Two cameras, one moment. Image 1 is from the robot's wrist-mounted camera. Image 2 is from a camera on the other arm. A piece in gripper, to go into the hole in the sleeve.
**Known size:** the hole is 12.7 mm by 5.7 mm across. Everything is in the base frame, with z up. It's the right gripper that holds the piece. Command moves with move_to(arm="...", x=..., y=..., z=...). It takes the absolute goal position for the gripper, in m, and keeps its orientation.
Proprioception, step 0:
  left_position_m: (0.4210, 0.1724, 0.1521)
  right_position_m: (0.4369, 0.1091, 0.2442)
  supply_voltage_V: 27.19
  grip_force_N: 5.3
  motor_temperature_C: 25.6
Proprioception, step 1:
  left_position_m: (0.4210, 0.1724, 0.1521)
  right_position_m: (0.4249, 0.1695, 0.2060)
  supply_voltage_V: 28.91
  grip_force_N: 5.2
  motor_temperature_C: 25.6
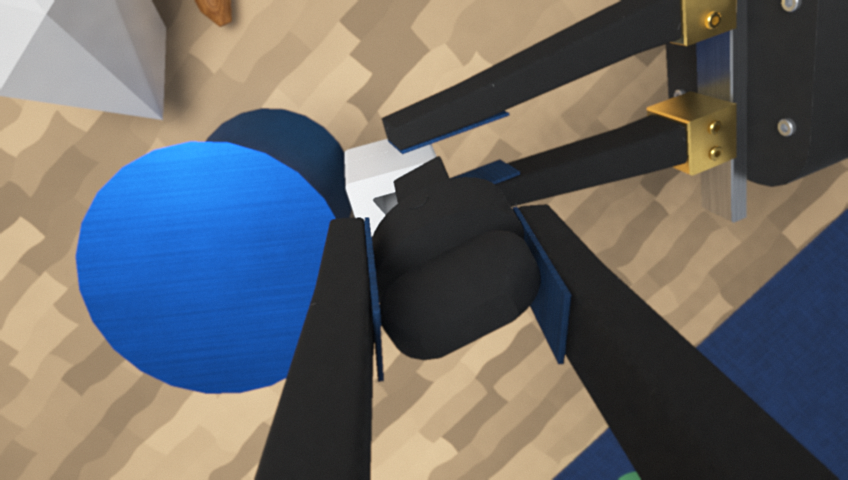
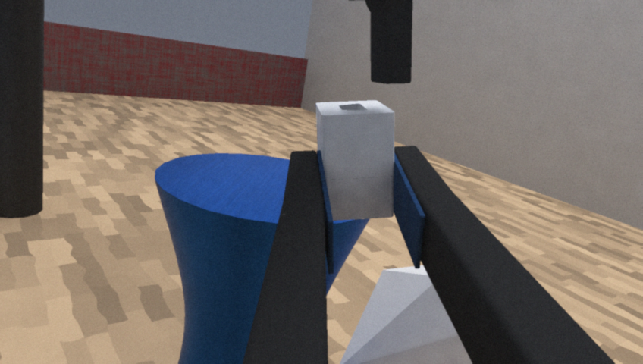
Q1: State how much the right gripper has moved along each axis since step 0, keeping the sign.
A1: (-0.0120, 0.0604, -0.0382)
